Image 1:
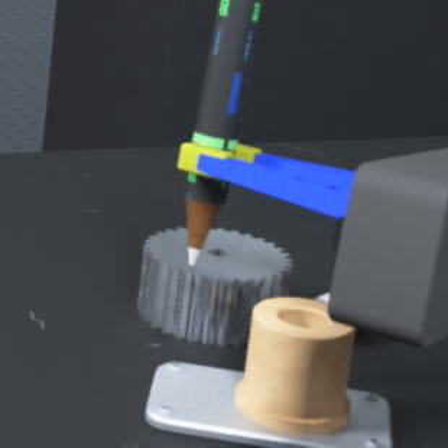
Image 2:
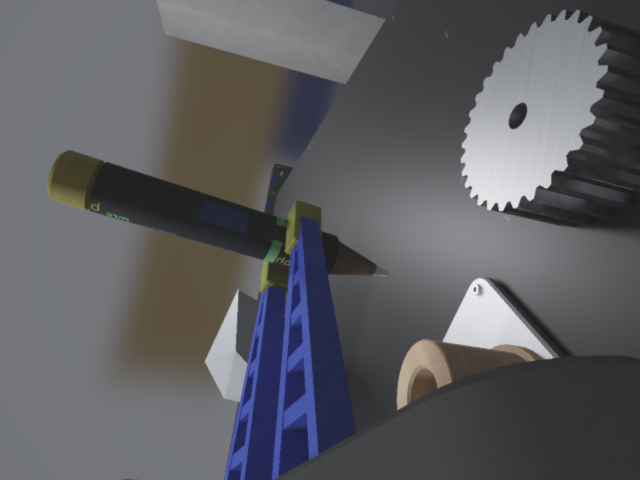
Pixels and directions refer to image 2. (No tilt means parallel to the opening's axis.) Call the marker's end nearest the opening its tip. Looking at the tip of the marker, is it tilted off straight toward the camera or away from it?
Away
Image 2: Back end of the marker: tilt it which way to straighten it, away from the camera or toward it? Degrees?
Away from the camera, 8°
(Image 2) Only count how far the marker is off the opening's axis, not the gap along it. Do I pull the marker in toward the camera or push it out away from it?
Pull it in toward the camera, 19 mm.
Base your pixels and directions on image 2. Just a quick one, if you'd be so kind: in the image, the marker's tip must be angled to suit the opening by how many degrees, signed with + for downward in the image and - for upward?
-5°
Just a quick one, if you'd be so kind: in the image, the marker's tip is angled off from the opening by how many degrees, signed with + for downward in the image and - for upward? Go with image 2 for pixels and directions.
+5°
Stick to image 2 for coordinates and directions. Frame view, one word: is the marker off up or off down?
up
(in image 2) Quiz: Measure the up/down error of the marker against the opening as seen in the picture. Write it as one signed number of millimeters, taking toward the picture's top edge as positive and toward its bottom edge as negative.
+33 mm
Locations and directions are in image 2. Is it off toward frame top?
Yes
